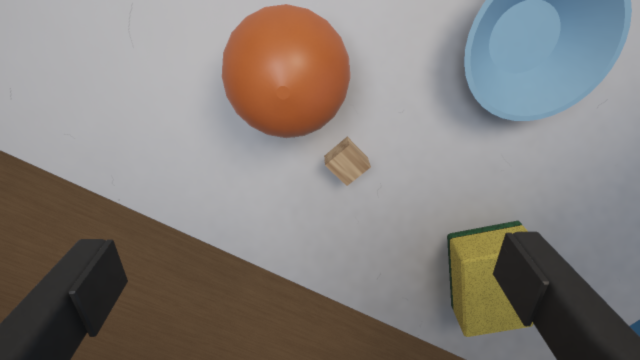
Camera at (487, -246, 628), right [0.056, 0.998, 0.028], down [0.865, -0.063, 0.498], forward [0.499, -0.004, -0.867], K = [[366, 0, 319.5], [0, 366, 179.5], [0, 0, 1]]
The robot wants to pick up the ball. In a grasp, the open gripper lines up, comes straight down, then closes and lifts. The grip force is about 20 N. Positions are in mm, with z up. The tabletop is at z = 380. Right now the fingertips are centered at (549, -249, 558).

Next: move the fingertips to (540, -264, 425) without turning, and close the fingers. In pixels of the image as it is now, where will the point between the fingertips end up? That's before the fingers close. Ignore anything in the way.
(282, 81)

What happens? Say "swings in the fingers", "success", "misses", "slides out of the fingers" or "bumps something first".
success

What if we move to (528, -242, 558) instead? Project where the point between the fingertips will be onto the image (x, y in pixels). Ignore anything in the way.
(338, 180)

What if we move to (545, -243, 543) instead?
(332, 206)

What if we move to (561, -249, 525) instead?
(313, 217)

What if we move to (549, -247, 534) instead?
(317, 203)
